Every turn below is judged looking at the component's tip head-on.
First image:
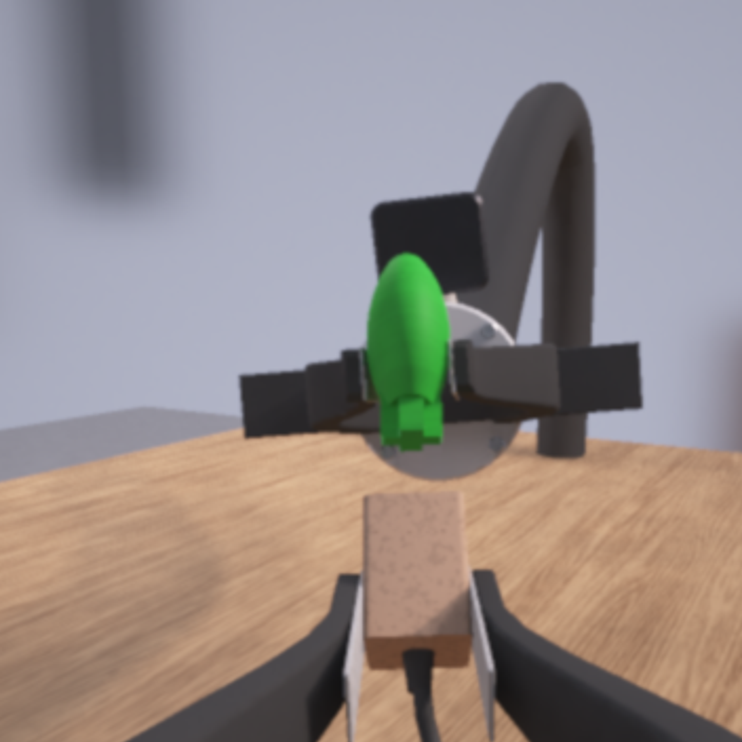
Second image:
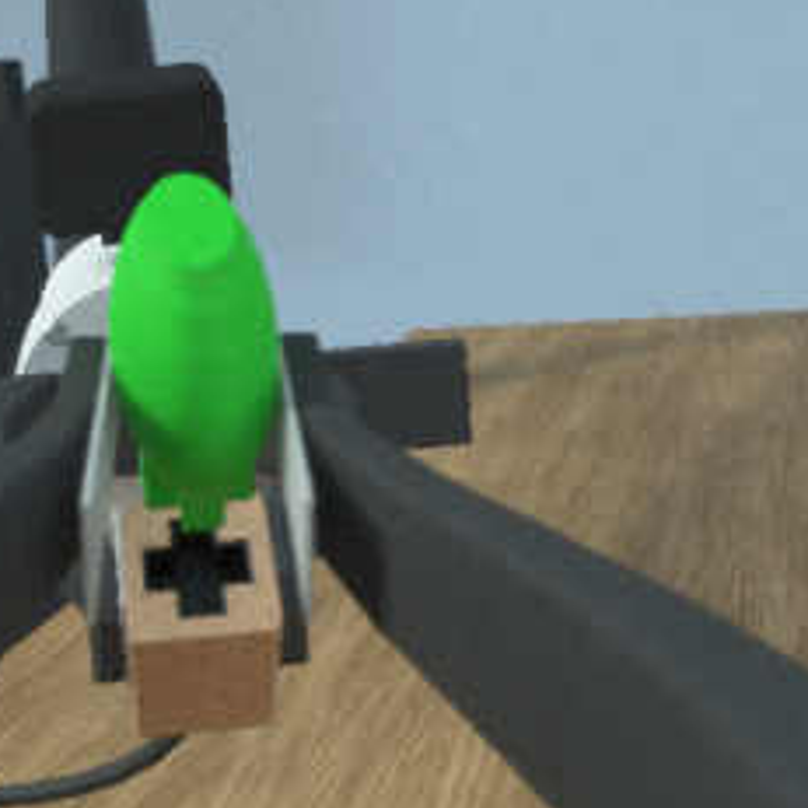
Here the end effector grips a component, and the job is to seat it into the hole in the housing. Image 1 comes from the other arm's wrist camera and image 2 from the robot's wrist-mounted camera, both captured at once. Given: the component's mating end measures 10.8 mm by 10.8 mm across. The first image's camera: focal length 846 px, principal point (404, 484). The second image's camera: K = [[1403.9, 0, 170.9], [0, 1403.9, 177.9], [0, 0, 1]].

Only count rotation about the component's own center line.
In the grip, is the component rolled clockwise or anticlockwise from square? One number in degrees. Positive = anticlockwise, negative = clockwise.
-7
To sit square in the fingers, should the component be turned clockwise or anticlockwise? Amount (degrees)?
7 degrees anticlockwise
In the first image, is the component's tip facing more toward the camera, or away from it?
Toward
